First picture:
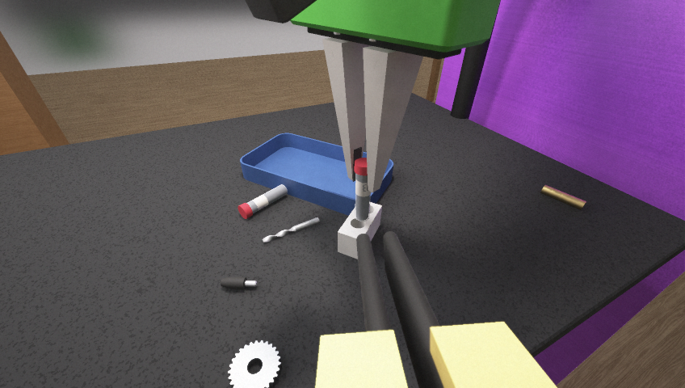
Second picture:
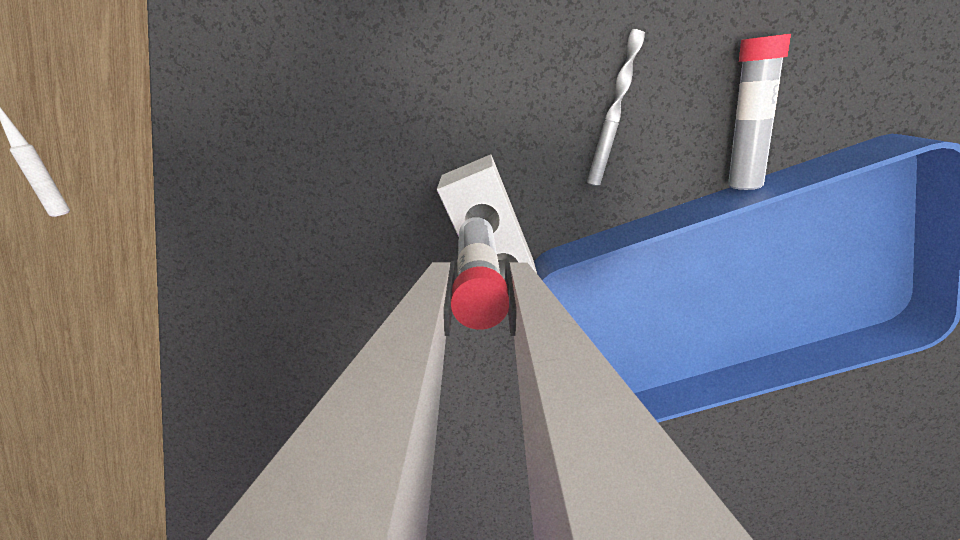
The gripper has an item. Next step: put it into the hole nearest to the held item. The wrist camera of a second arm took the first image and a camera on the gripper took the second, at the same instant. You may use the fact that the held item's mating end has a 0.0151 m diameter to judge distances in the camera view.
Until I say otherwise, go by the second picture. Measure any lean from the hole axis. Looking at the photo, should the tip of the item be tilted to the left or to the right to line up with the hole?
To the right.

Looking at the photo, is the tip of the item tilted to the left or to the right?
To the left.

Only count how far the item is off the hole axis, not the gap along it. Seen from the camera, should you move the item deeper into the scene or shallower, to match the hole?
Shallower

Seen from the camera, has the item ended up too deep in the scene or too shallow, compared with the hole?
Too deep

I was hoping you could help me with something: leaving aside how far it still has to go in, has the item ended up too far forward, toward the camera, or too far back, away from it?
back

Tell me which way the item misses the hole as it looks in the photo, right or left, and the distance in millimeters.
Left, 2.7 millimeters

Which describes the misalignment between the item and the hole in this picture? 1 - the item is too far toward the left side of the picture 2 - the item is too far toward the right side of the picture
1

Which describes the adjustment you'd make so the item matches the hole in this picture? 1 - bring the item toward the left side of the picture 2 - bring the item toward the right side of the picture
2
